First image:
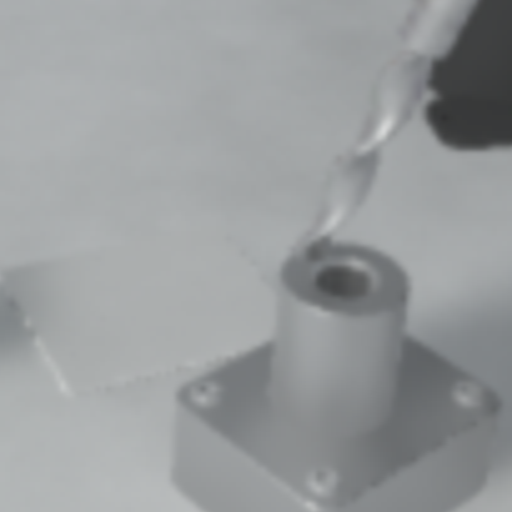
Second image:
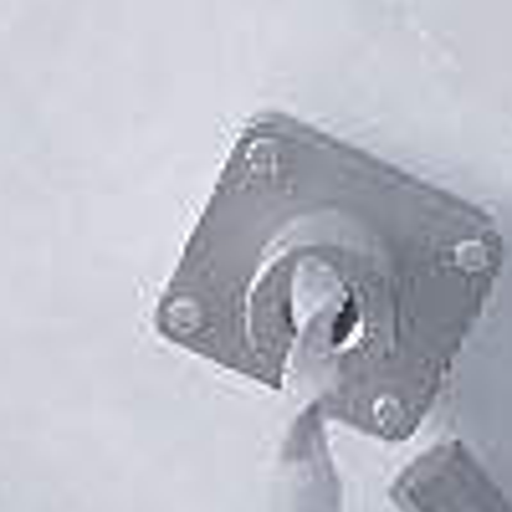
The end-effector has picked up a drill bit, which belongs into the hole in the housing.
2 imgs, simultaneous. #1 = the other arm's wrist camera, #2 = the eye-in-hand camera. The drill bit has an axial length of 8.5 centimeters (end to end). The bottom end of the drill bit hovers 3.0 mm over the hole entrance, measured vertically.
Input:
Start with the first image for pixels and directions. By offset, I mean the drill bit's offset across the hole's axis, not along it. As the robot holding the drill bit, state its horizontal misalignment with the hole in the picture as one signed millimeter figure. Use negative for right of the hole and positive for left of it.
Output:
+6.9 mm
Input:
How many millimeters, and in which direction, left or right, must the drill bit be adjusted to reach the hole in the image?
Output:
6.9 mm, right
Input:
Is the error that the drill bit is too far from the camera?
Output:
Yes
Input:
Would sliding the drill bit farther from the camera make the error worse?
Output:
Yes
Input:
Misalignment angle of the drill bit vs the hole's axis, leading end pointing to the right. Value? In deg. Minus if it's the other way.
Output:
-18.1
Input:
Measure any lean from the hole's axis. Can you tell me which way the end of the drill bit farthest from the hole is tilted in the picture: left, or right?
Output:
Right
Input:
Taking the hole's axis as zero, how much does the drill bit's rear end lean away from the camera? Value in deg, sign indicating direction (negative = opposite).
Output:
-6.2
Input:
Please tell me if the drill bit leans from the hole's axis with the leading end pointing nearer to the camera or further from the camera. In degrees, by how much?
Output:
6.2 degrees further
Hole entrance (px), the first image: [345, 277]
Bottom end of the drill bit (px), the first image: [307, 252]
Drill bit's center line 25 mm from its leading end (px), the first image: [365, 147]
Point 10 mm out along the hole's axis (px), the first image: [350, 229]
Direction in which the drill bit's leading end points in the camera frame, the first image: [-0.35, 0.72, 0.60]
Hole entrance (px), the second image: [322, 316]
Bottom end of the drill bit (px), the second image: [322, 274]
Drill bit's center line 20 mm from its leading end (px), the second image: [316, 352]
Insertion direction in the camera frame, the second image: [0.07, -0.13, 0.99]
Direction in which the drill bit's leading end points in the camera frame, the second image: [0.08, -0.45, 0.89]
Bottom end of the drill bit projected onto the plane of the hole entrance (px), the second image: [322, 269]
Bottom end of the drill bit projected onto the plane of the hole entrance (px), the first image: [306, 267]
